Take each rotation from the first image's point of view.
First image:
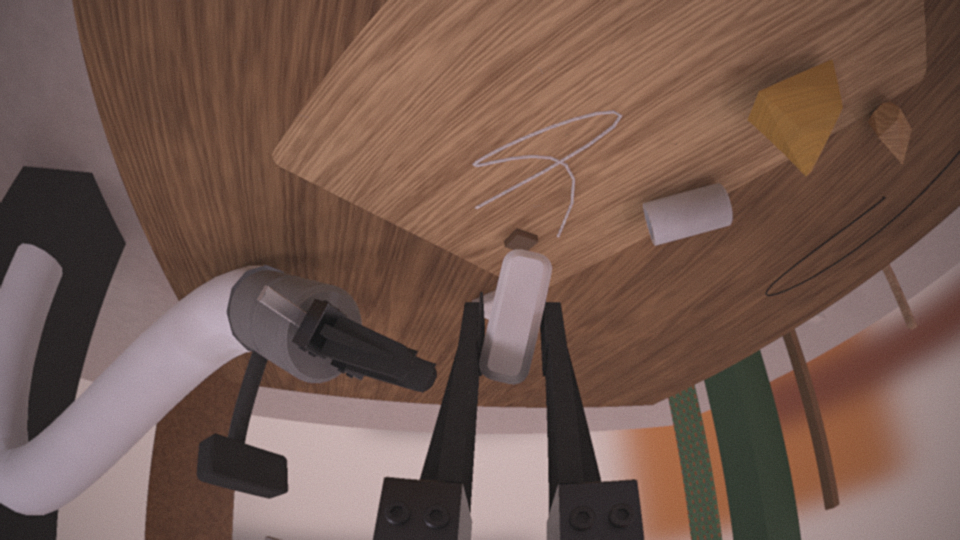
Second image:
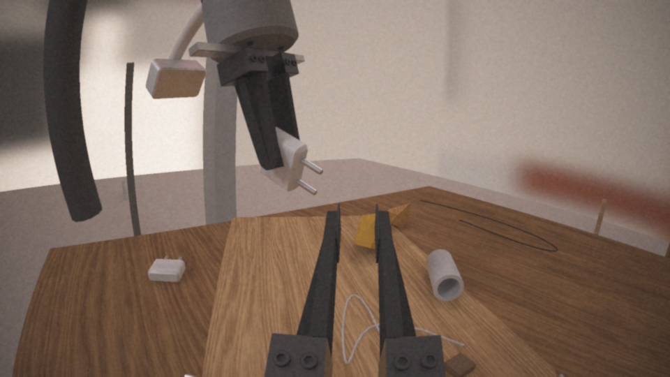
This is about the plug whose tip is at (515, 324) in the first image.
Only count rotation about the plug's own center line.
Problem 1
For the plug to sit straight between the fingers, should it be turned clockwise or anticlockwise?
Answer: Anticlockwise
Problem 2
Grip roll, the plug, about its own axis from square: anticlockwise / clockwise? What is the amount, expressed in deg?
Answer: Clockwise, 13°
